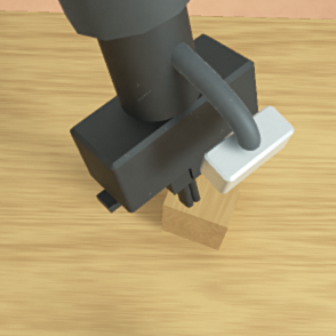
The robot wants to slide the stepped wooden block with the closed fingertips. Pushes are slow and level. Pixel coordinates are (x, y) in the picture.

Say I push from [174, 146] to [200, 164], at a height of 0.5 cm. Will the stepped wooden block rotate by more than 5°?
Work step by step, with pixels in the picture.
In the picture, it goes mostly right.
The center of mass is at [201, 204]. Projected to the push's height, it's at [199, 212].
The push's line passes above the center of mass.
Pushing right, above the center of mass, turns it clockwise.
Answer: Yes
